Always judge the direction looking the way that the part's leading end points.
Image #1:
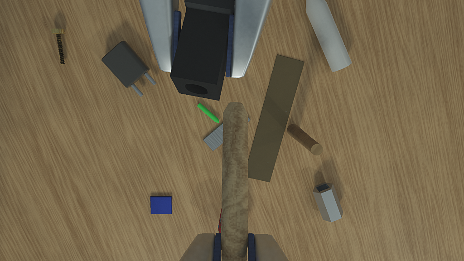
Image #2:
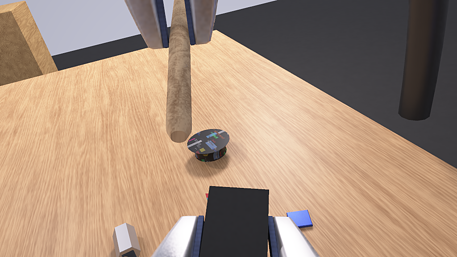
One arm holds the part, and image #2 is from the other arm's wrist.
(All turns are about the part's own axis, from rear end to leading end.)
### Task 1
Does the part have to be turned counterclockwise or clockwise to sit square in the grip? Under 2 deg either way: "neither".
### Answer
Clockwise

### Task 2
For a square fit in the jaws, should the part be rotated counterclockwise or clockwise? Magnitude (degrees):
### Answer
Clockwise, 10 deg
